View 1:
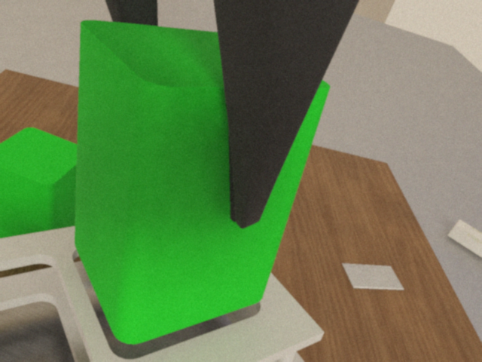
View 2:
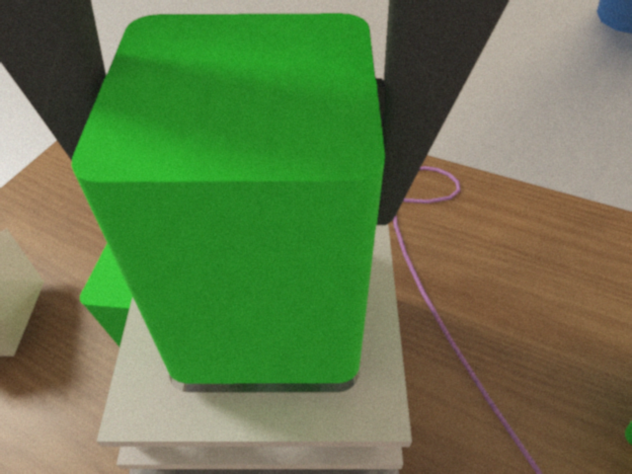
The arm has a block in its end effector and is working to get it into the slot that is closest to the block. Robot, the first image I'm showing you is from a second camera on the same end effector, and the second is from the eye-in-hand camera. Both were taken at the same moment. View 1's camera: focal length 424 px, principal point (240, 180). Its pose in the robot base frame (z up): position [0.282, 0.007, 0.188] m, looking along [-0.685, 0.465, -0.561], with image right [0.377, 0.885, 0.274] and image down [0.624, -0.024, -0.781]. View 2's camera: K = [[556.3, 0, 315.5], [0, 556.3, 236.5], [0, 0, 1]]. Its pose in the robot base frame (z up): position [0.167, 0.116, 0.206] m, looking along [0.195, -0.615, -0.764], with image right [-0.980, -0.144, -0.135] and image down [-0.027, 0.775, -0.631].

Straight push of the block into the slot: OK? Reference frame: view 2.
Yes. It's lined up and straight, so guide it straight in.

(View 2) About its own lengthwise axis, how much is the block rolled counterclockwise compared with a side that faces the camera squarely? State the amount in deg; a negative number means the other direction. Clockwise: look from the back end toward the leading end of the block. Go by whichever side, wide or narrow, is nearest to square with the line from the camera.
-10
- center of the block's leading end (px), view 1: (168, 266)
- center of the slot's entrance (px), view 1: (165, 279)
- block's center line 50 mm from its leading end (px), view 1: (195, 105)
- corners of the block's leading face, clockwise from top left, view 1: (70, 236), (198, 213), (269, 298), (120, 350)
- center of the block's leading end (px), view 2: (267, 300)
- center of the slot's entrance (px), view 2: (268, 309)
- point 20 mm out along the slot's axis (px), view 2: (262, 261)
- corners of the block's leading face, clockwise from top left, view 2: (191, 232), (352, 231), (361, 383), (163, 383)
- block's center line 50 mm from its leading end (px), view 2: (247, 144)
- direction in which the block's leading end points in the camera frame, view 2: [0.01, 0.64, 0.77]
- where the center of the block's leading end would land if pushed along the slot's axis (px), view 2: (269, 309)
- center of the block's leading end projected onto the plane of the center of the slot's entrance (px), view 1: (166, 278)
